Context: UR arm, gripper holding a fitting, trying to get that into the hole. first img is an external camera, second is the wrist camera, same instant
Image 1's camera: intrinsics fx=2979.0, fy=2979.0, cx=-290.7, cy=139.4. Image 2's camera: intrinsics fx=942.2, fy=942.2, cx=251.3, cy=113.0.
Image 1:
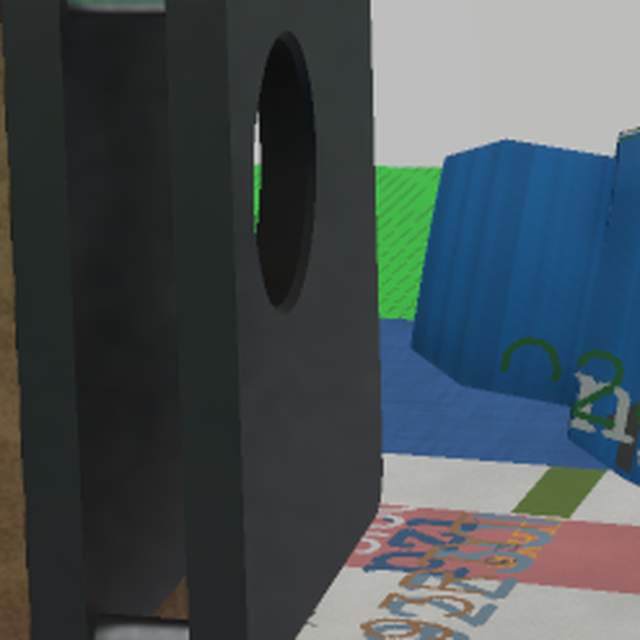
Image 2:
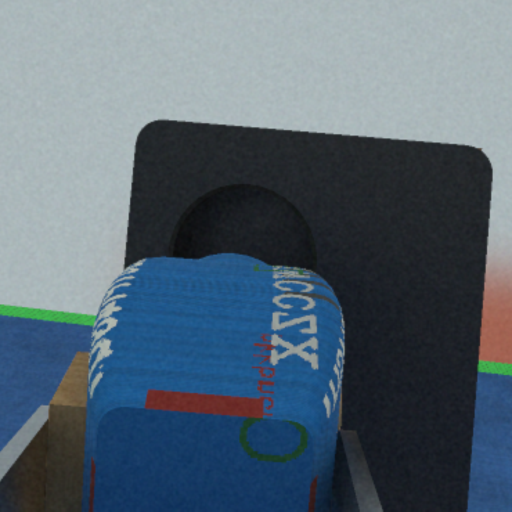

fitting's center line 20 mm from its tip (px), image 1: [602, 283]
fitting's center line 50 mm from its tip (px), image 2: [214, 424]
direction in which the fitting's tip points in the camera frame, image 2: [0.03, -0.14, 0.99]
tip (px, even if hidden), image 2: [230, 313]
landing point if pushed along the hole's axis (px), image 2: [240, 301]
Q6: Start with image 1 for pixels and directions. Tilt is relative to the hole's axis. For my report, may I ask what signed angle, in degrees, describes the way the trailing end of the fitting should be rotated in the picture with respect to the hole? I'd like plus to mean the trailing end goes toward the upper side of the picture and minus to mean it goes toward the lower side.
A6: +9°
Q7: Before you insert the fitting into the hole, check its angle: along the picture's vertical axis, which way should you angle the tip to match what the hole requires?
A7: Down
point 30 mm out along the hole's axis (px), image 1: [544, 176]
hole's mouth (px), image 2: [241, 259]
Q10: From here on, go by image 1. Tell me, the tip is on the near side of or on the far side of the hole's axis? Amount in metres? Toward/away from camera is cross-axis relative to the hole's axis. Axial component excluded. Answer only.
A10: far side, 0.0026 m
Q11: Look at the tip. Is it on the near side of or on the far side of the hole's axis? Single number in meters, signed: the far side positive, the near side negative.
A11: +0.0026
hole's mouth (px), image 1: [286, 172]
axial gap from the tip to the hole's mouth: 0.0164 m
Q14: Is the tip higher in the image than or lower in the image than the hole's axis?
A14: lower
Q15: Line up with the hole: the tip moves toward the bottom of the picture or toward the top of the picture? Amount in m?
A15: up, 0.0092 m
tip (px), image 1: [428, 252]
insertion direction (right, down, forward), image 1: [-0.92, -0.01, 0.40]
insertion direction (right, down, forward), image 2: [0.12, 0.05, 0.99]
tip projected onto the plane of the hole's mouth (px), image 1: [290, 249]
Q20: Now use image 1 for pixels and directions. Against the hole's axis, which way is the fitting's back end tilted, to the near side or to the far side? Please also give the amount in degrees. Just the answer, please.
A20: far side, 8°
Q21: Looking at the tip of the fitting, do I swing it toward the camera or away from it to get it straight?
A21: Away
